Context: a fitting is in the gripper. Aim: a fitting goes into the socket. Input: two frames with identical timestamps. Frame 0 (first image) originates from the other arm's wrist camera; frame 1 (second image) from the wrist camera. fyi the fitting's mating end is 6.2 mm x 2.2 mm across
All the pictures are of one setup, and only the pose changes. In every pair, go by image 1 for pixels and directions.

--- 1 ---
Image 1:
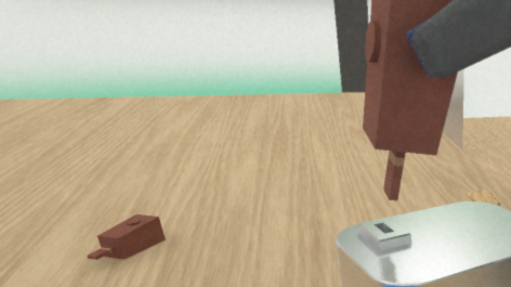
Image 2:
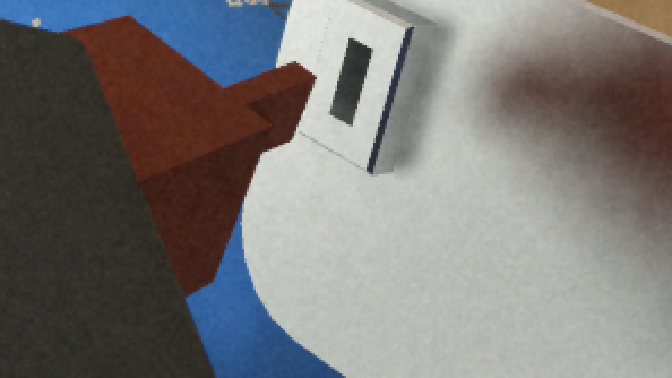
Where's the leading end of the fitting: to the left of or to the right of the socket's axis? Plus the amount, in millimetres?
right, 2.0 mm
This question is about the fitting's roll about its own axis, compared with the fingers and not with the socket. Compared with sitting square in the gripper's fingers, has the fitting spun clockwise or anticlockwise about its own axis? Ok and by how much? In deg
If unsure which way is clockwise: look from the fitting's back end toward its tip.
anticlockwise, 2°
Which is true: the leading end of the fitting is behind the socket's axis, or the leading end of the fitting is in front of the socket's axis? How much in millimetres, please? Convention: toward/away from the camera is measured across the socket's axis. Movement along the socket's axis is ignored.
behind, 1.0 mm
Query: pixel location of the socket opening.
[384, 227]

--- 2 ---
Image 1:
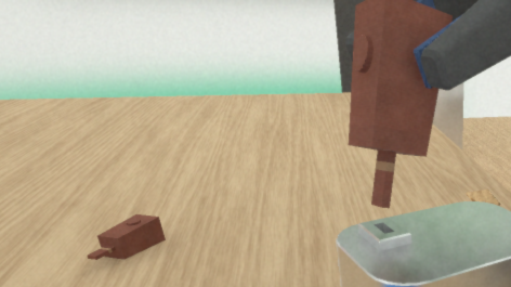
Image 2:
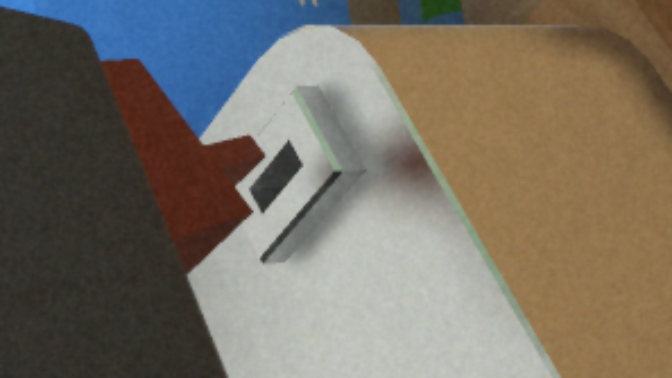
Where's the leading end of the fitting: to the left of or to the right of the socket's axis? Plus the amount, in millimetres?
left, 0.6 mm
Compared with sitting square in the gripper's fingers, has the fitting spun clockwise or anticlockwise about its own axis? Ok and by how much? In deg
clockwise, 16°
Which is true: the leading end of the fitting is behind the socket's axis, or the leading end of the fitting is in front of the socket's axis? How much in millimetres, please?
behind, 1.5 mm
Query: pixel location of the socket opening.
[384, 227]

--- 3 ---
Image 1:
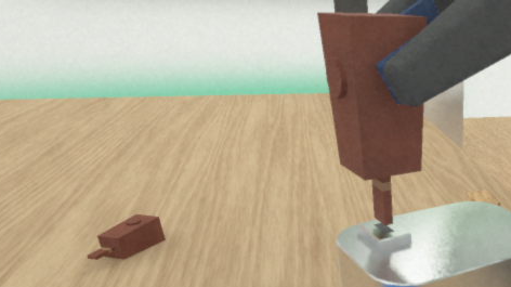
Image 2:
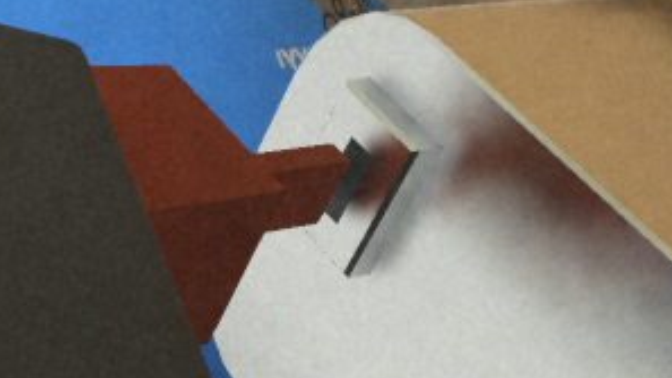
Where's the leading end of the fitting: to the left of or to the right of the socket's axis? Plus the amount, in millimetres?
0.0 mm
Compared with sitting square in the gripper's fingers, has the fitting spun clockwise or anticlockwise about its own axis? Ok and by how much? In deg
0°
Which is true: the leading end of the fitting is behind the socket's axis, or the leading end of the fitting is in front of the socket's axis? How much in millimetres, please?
0.0 mm
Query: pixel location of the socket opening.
[384, 227]
